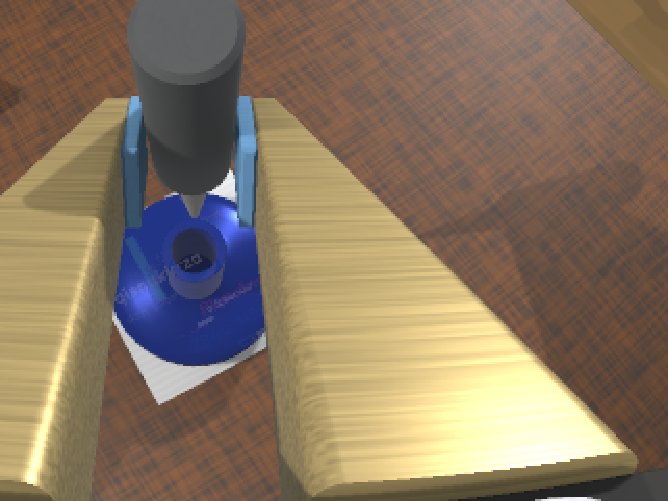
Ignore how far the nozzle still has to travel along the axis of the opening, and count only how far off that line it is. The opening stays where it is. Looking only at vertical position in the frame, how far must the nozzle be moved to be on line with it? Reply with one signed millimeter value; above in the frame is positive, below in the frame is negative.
-1.4 mm
